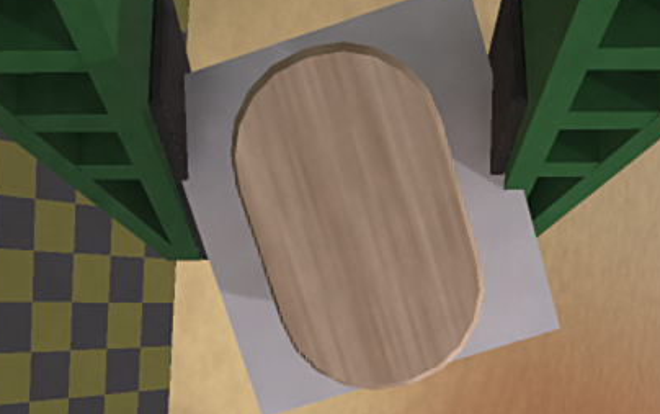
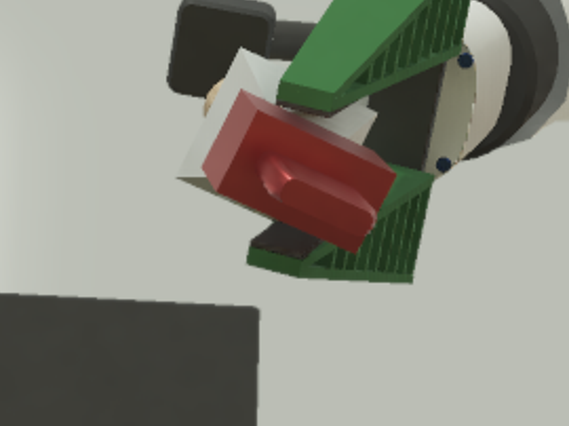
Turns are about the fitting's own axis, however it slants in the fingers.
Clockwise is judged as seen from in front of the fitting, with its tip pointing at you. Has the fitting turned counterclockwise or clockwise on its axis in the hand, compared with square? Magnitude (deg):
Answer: Clockwise, 17 deg

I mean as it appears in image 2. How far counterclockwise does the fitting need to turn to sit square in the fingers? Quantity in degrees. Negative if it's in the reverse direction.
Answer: +17
